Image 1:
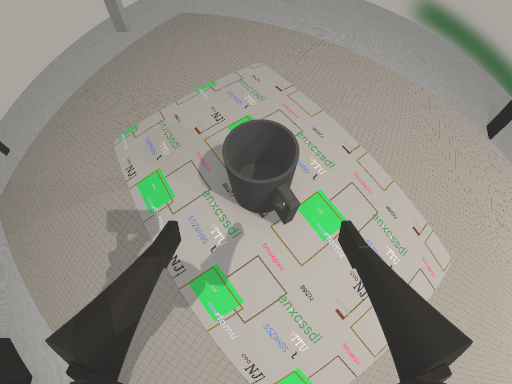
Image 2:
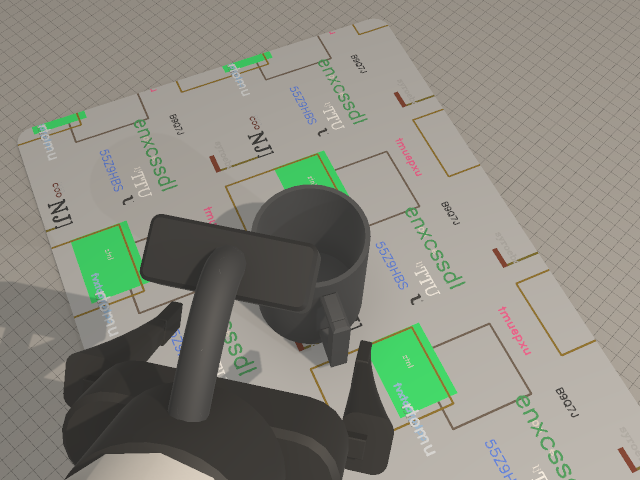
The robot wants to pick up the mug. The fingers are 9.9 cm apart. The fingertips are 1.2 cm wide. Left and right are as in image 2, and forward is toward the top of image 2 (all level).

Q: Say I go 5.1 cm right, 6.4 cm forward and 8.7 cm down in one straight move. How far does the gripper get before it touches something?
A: About 10.2 cm
